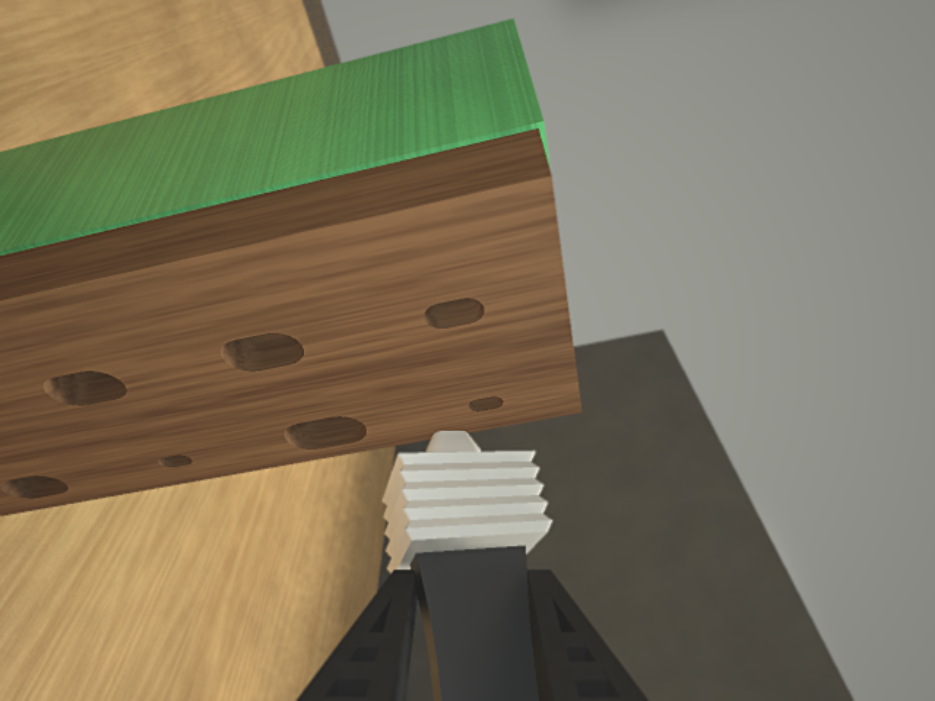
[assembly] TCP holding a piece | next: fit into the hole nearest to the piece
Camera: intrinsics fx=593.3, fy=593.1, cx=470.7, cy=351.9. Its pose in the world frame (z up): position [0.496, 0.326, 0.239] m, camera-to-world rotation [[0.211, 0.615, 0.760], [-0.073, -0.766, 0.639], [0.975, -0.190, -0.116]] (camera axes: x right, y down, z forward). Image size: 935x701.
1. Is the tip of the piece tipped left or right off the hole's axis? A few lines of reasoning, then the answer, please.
Tip at (449, 435)
30 mm back along its center line: (471, 579)
If it were straight, that would be at (458, 577)
The difference has a component of 13.2 px right
At about 5.5 px/mm, that's 13.2 / 5.5 = 2.4 mm
Its tail end leans asin(2.4 / 30) = 5° that way, so its tip points left
Answer: left

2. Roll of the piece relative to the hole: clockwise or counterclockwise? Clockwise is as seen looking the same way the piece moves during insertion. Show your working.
Across its tip, its midline runs from (432, 435) to (466, 435)
Matched to the hole, that would run from (432, 439) to (467, 431)
So it's rolled about 27° clockwise
Answer: clockwise

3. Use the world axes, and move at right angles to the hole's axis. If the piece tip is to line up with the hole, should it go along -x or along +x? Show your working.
Move right ≈ 2.7 mm, along [0.19, 0.00, 0.98]
Move farther from the camera ≈ -12.0 mm, along [0.98, 0.00, -0.19]
x: 2.7 × 0.19 + -12.0 × 0.98 = -11.2 mm
Answer: -x

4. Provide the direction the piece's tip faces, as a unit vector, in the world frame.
[-0.08, 0.99, -0.07]

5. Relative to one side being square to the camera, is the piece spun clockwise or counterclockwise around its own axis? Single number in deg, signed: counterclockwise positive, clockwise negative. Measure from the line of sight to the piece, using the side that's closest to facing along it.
-17

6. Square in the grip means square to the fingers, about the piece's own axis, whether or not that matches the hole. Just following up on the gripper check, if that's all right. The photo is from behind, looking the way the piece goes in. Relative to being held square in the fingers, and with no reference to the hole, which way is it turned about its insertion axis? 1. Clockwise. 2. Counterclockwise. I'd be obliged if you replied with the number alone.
1

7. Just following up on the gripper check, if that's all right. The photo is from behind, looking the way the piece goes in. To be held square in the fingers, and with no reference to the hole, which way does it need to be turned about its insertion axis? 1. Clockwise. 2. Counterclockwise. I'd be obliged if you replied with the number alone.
2

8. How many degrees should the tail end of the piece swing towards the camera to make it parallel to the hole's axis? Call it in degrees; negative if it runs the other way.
4

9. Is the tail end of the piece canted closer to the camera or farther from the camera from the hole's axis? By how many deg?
farther, 4 degrees

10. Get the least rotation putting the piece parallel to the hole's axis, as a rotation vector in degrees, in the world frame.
[4, 0, -5]

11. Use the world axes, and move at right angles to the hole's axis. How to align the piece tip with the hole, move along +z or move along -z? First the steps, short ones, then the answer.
Move right ≈ 2.7 mm, along [0.19, 0.00, 0.98]
Move farther from the camera ≈ -12.0 mm, along [0.98, 0.00, -0.19]
z: 2.7 × 0.98 + -12.0 × -0.19 = 4.9 mm
Answer: +z

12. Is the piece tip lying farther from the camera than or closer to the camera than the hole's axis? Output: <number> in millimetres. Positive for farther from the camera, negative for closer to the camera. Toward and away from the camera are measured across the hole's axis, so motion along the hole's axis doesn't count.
12.0

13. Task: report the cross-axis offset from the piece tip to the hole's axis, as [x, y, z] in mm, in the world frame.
[-11.2, 0.0, 5.0]
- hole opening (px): (454, 313)
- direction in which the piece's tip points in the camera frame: [-0.15, -0.80, 0.58]
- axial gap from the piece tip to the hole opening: 24.2 mm
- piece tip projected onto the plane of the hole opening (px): (444, 349)
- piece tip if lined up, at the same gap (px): (461, 402)
